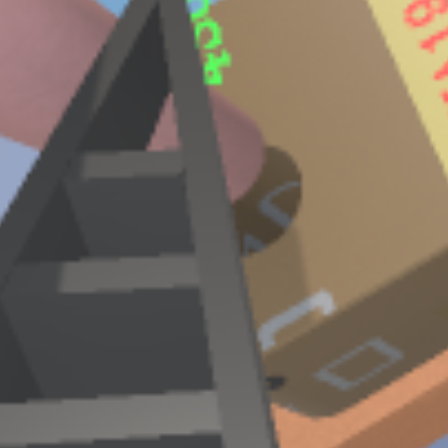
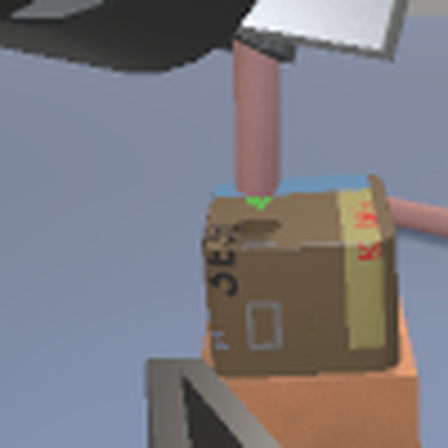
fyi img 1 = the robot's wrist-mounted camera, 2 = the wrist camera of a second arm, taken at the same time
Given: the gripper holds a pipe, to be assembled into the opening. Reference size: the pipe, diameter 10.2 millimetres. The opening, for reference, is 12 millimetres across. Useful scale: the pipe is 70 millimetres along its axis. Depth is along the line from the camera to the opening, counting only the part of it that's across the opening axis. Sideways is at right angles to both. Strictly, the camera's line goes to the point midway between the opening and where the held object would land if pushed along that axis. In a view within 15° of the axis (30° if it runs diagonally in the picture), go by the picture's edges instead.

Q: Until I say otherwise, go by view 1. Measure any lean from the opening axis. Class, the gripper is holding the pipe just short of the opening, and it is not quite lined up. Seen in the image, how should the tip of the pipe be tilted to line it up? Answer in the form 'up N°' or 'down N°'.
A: down 2.8°

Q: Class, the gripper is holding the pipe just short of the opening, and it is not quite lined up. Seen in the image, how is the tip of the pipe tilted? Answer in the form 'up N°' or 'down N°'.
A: up 2.8°

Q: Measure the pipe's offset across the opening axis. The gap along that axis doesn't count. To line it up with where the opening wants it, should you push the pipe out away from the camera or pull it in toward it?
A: Pull in

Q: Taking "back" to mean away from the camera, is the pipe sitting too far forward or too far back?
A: too far back

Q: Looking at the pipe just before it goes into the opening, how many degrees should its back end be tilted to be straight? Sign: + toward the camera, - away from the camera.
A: -13.3°

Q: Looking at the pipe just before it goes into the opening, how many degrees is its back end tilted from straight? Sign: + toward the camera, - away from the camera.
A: +13.3°
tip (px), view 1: (213, 156)
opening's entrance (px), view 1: (248, 199)
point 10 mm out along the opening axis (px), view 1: (207, 169)
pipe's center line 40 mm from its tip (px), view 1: (32, 56)
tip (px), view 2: (257, 186)
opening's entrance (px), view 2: (256, 226)
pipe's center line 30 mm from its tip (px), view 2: (256, 69)
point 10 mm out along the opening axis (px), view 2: (253, 186)
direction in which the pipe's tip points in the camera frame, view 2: [0.04, 0.86, 0.51]
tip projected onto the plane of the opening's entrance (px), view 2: (259, 224)
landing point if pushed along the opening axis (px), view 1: (250, 184)
